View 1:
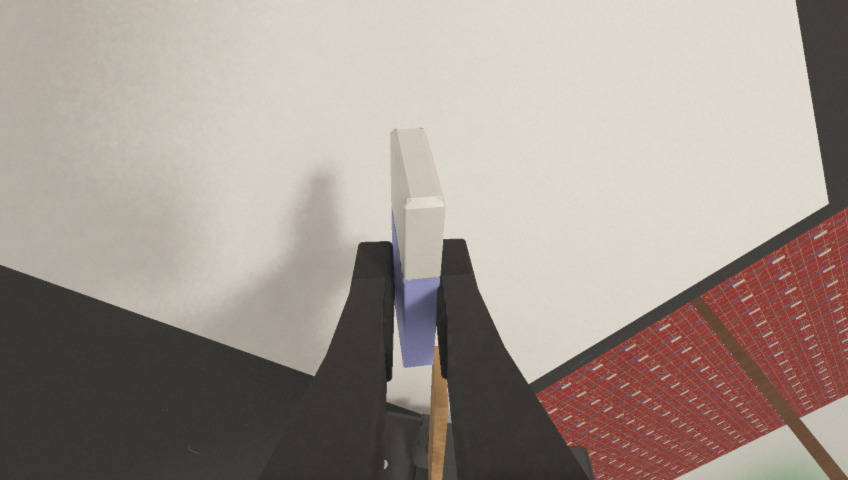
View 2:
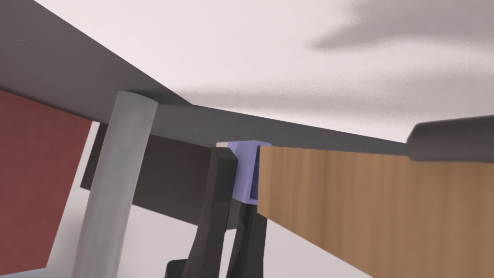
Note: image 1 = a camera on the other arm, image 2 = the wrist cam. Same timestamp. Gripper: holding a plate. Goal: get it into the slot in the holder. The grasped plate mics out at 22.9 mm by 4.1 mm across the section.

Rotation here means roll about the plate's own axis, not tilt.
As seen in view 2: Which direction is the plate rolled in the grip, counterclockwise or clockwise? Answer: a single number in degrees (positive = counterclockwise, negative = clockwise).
-9

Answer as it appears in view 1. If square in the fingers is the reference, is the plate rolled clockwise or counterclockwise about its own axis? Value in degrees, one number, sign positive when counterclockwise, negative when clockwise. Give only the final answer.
9
